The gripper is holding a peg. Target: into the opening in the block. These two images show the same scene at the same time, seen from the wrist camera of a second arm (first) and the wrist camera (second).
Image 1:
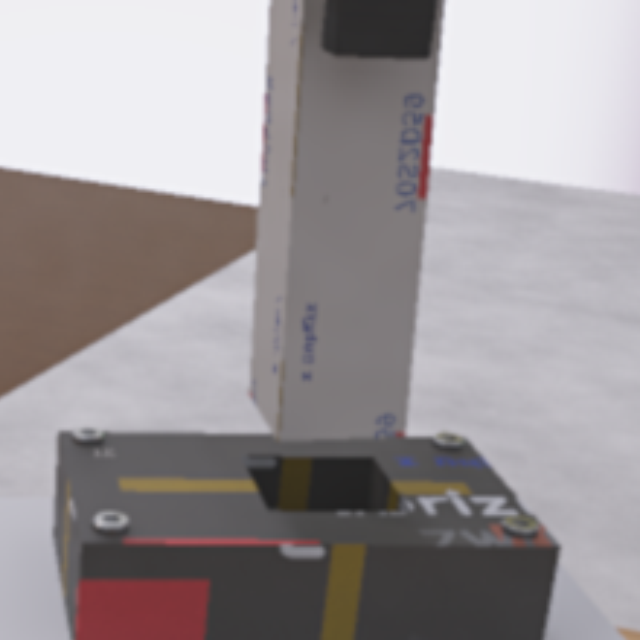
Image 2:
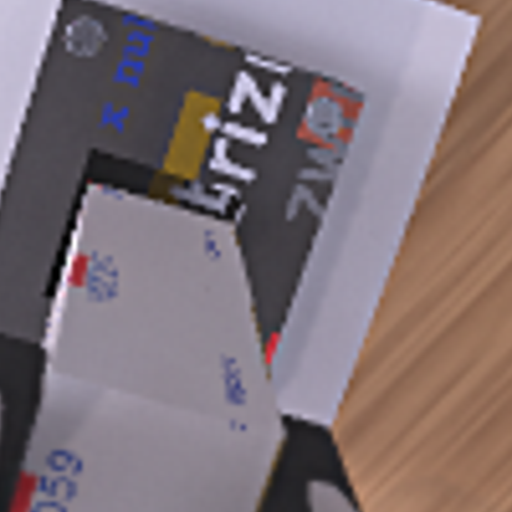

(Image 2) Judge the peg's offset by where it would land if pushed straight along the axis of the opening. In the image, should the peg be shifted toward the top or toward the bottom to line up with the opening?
Toward the top

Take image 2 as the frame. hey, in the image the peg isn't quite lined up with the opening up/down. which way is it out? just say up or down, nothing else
down

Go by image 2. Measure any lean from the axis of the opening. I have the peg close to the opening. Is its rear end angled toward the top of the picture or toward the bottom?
Bottom
